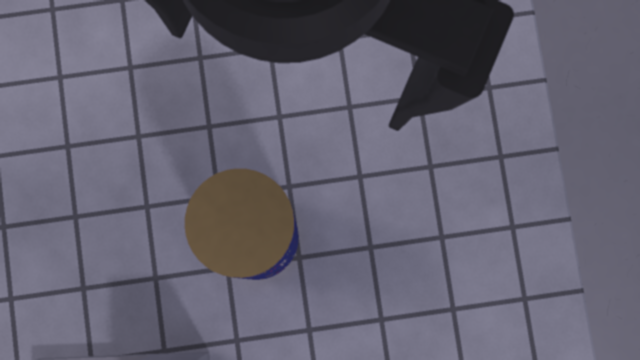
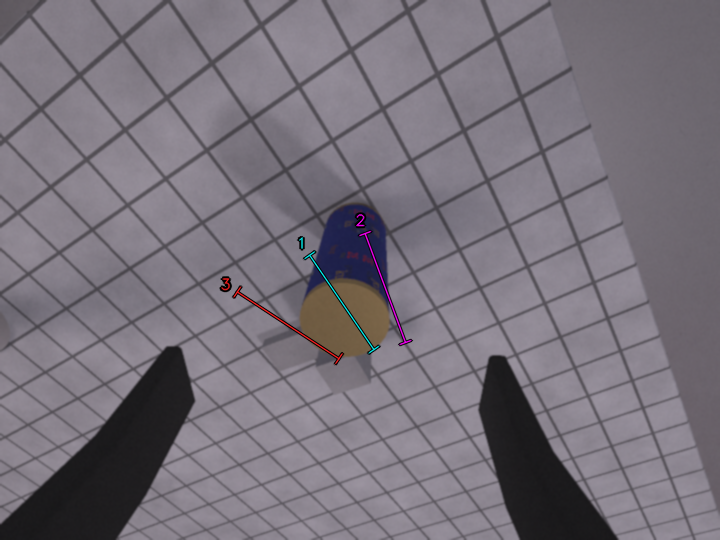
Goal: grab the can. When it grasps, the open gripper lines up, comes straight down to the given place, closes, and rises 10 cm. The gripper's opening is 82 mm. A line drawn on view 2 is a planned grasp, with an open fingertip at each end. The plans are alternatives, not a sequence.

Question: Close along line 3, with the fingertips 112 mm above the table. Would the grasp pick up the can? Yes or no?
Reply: No

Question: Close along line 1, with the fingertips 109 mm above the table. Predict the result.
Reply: It's held firmly, and lifts cleanly.
